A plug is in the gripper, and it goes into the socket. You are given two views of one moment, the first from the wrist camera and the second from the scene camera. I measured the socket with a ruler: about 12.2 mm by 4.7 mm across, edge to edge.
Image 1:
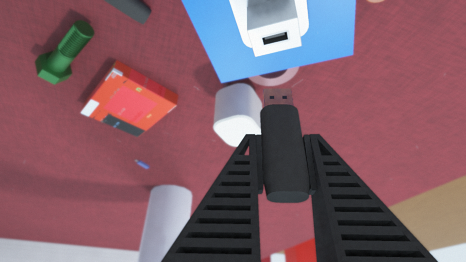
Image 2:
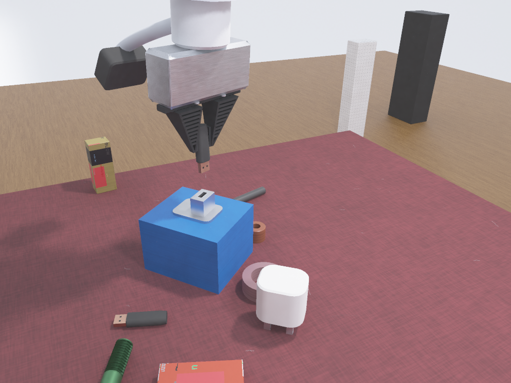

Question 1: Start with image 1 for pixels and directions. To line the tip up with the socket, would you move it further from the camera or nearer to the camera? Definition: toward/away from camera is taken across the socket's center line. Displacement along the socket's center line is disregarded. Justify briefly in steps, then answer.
Image 1: tip at (276, 91), socket at (275, 38)
Image 2: tip at (204, 171), socket at (202, 194)
Let g be the gap along the axis, d the offset away from image 1's camera, and s the offset to the right in image 1
s ≈ -1.5 mm
In image 1 it looks 22.1 mm out along the axis: 0.6 g + 0.8 d + 0.01 s = 22.1
In image 2 it looks 24.3 mm out along the axis: 0.88 g - 0.3 d + 0.38 s = 24.3
Solving: g = 30.0 mm, d = 5.1 mm
Answer: Nearer
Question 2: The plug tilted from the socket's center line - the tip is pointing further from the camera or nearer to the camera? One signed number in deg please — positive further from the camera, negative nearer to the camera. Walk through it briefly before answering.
If it were straight, the plug would be seen about 47° from end-on
It's seen about 44° from end-on
Its back end leans 47 - 44 = 3° nearer to the camera, so its tip points further from the camera
Answer: 3
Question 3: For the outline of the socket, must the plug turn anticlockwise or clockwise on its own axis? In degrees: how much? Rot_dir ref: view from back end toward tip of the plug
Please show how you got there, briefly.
Across its tip, its midline runs from (262, 91) to (290, 91)
Matched to the socket, that would run from (263, 94) to (290, 89)
So it's rolled about 16° clockwise
Answer: 16° anticlockwise
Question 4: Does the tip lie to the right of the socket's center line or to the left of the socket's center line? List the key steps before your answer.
Tip at (276, 91), socket at (275, 38)
Gap along the axis ≈ 30.2 mm
Pushed straight in, it lands at (272, 47)
Its miss has a component of 3.2 px to the left
Scale that way ≈ 2.07 px/mm
Offset = 3.2 / 2.07 = 1.5 mm
Answer: Left
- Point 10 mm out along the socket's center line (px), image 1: (276, 52)
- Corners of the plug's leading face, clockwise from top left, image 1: (263, 88), (291, 88), (289, 95), (262, 95)
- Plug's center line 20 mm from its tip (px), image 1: (280, 127)
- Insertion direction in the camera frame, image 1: [0.02, -0.82, 0.56]
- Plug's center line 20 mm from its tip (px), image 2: (202, 153)
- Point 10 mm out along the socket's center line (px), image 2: (202, 186)
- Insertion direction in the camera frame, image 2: [-0.02, 0.88, 0.48]
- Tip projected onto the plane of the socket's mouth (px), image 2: (205, 196)
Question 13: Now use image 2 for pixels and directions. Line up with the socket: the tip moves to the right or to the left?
Left
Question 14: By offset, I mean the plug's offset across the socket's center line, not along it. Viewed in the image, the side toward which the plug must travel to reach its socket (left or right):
Left
